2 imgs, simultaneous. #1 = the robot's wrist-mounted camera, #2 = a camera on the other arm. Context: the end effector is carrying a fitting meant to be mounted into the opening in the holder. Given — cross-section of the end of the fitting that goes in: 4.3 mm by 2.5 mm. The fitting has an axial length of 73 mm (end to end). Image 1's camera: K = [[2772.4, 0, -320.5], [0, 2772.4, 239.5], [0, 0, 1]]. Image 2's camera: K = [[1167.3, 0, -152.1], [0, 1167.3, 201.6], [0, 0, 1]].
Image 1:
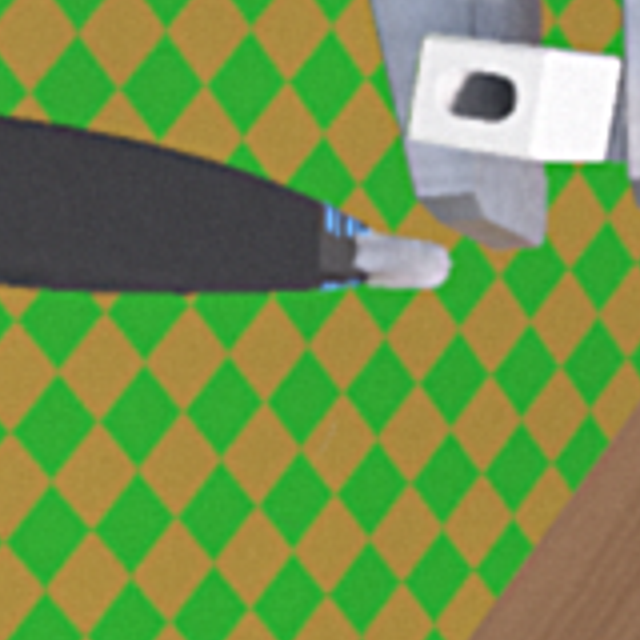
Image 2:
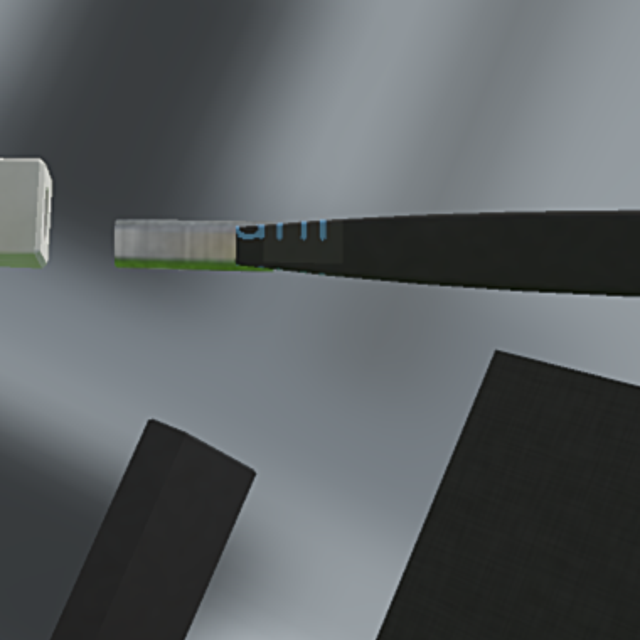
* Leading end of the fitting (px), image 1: (412, 265)
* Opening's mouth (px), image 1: (477, 95)
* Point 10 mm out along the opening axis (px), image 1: (408, 89)
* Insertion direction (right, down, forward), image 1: [0.60, -0.01, 0.80]
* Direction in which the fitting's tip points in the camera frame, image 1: [0.59, 0.06, 0.81]
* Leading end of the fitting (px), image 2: (116, 243)
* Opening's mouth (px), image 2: (46, 215)
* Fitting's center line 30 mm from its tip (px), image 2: (500, 251)
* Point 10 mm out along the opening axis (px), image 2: (172, 218)
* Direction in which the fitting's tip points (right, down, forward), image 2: [-0.94, -0.01, 0.35]
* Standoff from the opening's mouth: 5.1 mm
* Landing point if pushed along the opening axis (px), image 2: (57, 241)
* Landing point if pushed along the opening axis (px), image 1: (447, 263)
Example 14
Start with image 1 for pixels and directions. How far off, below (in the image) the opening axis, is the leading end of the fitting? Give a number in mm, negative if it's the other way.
9.5
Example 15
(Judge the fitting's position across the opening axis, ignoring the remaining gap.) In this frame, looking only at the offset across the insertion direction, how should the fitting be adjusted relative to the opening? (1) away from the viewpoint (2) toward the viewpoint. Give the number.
2
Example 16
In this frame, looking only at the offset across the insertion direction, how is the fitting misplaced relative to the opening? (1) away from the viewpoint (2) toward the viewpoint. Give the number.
1
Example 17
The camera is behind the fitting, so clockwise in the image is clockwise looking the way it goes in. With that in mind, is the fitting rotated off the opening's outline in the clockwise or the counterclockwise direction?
It's rotated off in the counterclockwise direction.
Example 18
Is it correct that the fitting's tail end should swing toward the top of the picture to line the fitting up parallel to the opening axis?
No
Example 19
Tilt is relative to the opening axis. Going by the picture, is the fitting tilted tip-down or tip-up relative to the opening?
tip-down
